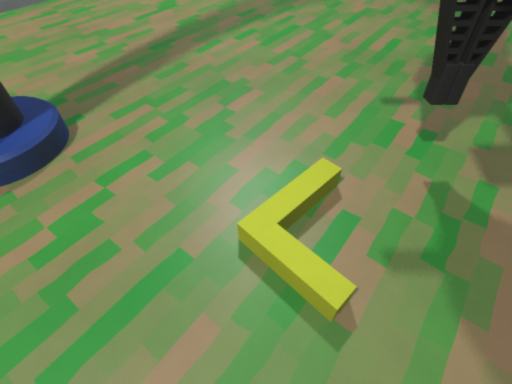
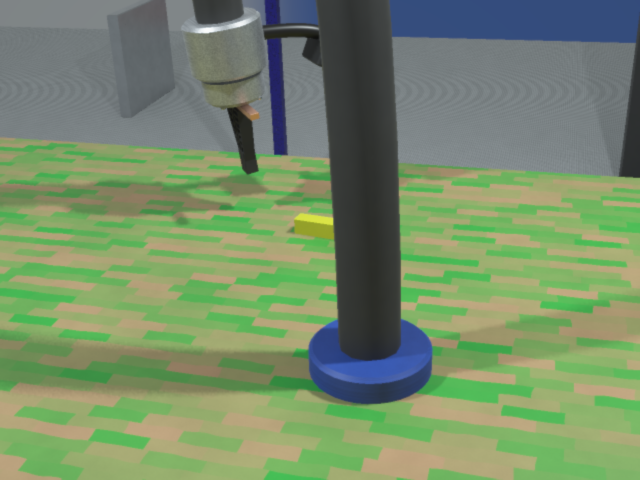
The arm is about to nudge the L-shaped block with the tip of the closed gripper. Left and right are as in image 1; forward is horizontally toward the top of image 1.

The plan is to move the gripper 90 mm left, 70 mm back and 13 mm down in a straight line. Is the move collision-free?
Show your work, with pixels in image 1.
Path of the gripper's tip: [439, 100] to [305, 201]
Height above the table: 45 mm to 32 mm
Nothing is in the way.
Answer: Yes
